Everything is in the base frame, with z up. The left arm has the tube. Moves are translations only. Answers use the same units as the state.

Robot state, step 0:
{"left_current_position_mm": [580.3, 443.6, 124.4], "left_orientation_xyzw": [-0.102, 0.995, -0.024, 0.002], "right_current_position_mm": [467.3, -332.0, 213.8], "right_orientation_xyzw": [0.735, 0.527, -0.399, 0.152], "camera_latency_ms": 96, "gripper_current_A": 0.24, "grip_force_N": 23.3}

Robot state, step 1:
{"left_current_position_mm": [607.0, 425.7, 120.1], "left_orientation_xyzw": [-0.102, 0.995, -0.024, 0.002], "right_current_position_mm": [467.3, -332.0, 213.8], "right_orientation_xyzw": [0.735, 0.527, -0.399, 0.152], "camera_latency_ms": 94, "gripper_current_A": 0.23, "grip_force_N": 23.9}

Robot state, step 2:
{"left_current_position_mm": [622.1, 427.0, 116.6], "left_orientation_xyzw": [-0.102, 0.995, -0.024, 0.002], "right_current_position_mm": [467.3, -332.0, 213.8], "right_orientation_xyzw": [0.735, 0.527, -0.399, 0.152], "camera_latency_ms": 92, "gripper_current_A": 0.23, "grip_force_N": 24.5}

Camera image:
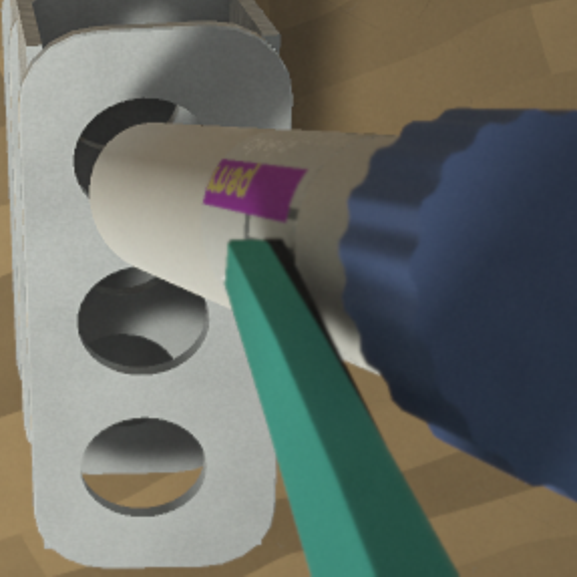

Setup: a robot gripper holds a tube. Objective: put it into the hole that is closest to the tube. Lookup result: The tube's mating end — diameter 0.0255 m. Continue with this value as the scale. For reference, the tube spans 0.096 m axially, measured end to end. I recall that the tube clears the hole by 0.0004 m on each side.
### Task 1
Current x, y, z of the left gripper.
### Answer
[622.1, 427.0, 116.6]
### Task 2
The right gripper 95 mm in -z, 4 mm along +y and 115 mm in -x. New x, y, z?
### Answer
[352.3, -328.0, 118.8]
